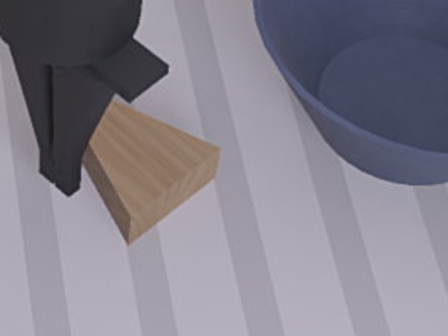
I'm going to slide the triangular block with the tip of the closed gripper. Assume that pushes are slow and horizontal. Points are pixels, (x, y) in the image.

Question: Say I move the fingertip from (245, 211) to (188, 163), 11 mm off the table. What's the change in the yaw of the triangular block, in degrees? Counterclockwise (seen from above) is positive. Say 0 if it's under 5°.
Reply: 17
